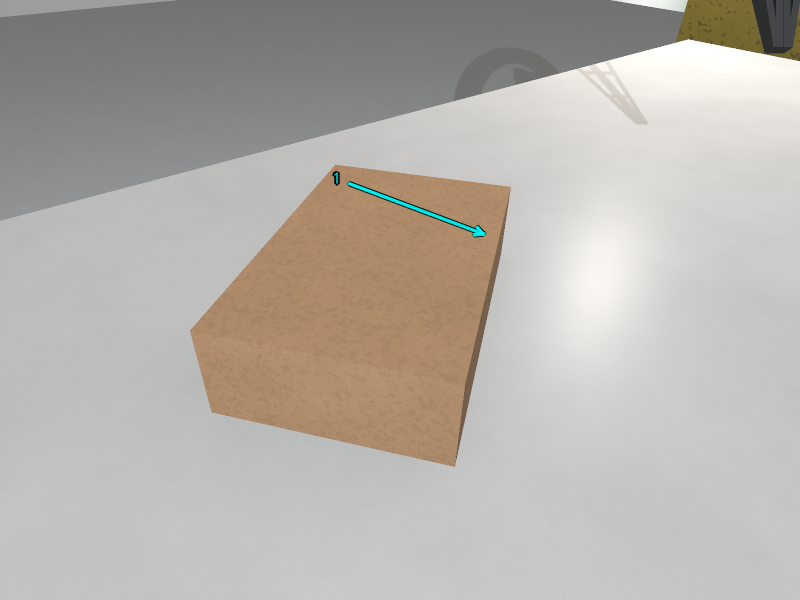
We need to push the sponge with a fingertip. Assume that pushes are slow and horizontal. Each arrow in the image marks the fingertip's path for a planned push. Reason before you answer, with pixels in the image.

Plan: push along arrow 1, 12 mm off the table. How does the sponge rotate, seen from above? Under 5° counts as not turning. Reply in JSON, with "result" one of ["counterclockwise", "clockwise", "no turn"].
Center of mass: [382, 283]
Path: [349, 183] to [483, 233]
Looking along the push, its line passes 54 mm left of the center of mass.
Pushing on the left turns it clockwise.
Answer: {"result": "clockwise"}
